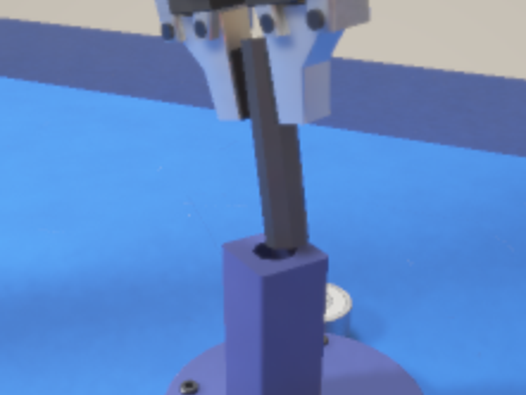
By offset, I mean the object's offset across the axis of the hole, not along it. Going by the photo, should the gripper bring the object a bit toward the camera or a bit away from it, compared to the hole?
A bit toward the camera, 2.5 mm.

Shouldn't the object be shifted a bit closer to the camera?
Yes

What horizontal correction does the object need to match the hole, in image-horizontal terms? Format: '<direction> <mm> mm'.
left 3.7 mm

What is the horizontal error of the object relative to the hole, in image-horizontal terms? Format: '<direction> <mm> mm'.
right 3.7 mm

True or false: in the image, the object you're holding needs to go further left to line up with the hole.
True

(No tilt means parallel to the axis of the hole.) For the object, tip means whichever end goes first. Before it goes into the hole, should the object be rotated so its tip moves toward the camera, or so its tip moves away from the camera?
It should be rotated so its tip moves away from the camera.

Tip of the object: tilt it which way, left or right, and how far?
7° to the left

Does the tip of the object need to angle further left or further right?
Further left

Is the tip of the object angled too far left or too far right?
Too far right
